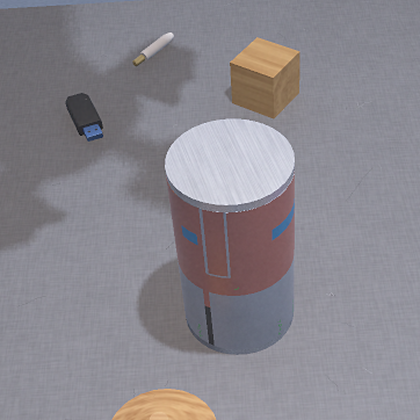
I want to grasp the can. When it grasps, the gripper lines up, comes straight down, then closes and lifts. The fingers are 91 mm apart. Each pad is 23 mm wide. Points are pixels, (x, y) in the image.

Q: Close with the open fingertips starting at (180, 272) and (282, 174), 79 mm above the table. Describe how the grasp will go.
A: It's held firmly, and lifts cleanly.
